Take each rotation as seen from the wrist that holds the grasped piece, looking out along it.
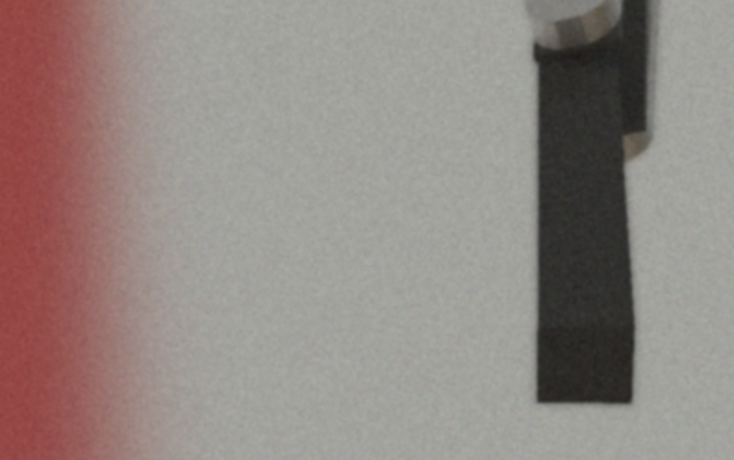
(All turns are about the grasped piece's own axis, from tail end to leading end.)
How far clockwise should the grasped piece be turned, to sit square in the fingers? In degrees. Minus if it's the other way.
15
